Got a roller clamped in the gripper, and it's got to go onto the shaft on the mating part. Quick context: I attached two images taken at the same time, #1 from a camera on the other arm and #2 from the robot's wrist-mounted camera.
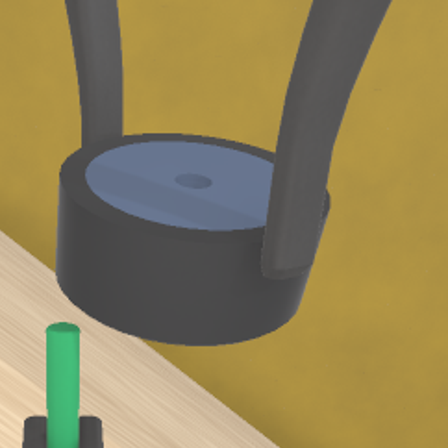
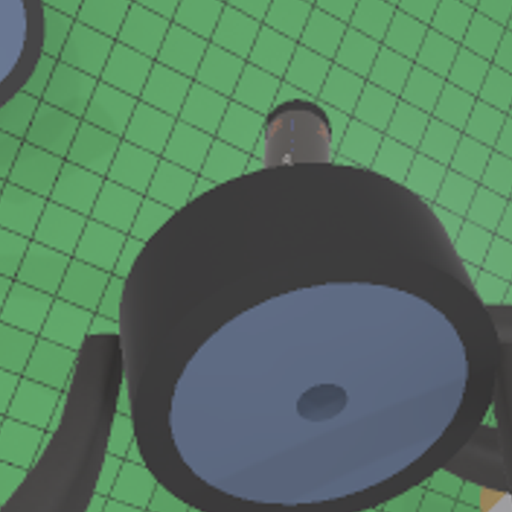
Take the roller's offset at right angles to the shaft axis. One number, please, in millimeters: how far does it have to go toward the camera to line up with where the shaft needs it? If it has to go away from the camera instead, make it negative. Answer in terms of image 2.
-24.0 mm

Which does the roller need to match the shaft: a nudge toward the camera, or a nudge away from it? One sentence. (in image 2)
It needs a nudge away from the camera.

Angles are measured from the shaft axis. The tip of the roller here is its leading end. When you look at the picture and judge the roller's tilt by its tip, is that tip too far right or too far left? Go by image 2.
The tip is too far left.

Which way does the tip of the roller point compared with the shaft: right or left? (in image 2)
Left

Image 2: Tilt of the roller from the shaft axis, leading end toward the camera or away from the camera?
toward

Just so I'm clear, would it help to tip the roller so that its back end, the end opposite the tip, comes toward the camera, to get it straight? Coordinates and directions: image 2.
Yes
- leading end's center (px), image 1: (176, 278)
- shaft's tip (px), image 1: (62, 327)
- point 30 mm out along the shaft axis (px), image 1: (62, 143)
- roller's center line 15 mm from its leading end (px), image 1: (189, 201)
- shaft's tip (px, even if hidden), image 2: (286, 416)
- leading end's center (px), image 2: (291, 306)
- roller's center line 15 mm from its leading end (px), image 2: (315, 383)
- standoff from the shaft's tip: 5.4 mm
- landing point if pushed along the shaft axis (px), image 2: (291, 283)
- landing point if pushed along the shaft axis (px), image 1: (174, 306)
